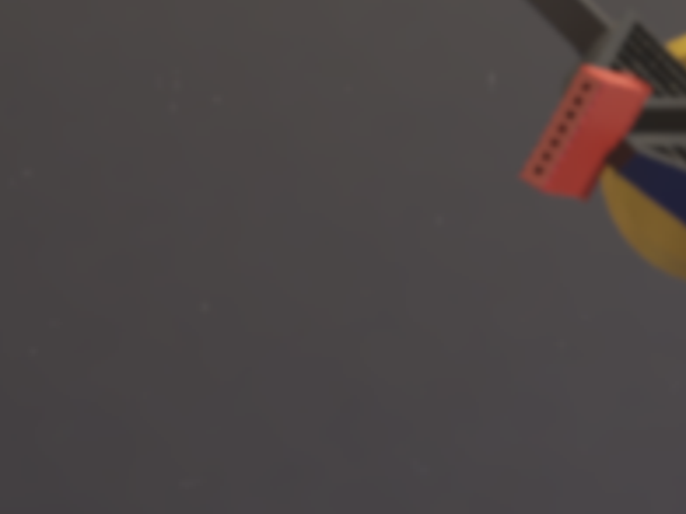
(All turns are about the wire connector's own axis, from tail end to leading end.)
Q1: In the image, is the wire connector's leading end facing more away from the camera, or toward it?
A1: toward

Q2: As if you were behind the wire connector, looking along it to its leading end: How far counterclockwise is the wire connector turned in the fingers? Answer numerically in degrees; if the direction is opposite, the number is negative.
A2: -13

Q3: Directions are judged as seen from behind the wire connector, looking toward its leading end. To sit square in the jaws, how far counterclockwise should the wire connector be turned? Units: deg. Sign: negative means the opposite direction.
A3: 13
